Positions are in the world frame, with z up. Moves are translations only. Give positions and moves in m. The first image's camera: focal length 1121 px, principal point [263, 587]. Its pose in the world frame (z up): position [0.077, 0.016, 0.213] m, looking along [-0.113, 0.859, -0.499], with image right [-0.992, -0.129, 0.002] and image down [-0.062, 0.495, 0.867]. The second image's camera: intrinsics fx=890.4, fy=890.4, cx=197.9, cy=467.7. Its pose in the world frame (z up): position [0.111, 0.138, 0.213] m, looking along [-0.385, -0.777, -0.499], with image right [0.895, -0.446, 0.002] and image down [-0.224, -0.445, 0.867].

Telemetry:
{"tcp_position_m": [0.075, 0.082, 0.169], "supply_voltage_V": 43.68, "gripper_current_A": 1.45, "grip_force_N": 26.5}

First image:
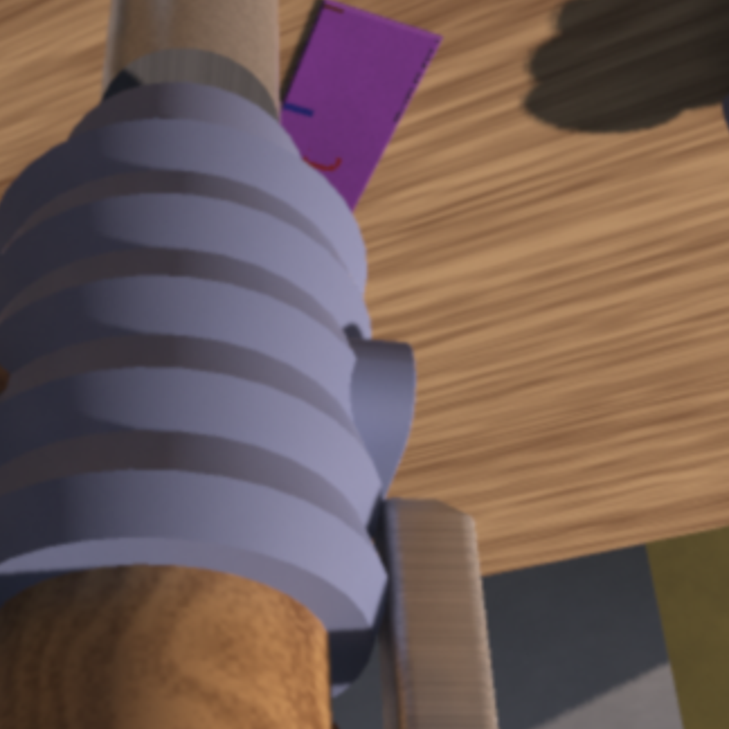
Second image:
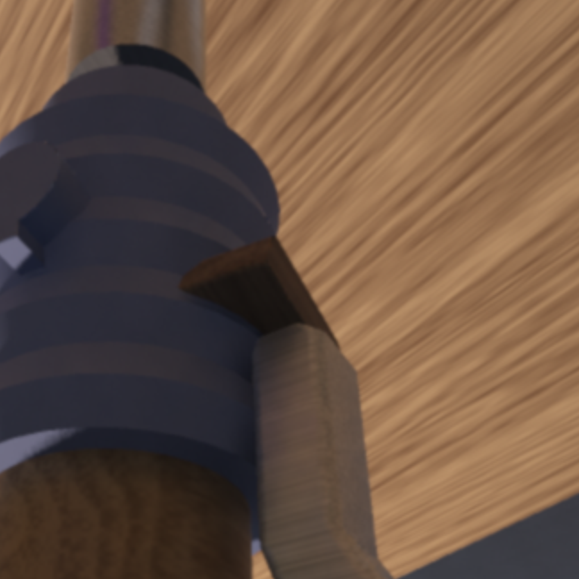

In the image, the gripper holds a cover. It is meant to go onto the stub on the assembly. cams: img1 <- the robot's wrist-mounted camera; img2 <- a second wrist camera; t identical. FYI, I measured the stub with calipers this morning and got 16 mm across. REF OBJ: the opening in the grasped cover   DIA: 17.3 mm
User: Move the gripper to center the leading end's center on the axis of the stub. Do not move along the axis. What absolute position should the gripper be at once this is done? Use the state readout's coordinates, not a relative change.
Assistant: [0.075, 0.082, 0.169]
